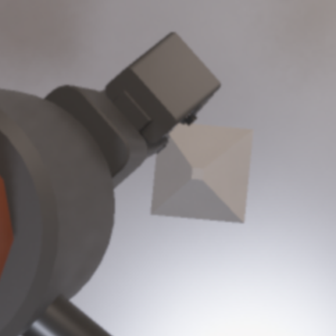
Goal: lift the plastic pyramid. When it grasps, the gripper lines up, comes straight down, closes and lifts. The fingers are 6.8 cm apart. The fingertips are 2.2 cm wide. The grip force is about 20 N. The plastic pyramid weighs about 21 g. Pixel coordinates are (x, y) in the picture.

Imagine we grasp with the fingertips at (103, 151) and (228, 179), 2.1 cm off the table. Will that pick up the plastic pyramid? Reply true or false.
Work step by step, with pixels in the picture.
Way in: clear.
The fingers overlap it by 0.2 cm from their tips.
They meet a corner or a slope.
That's too steep for friction to hold.
Answer: false
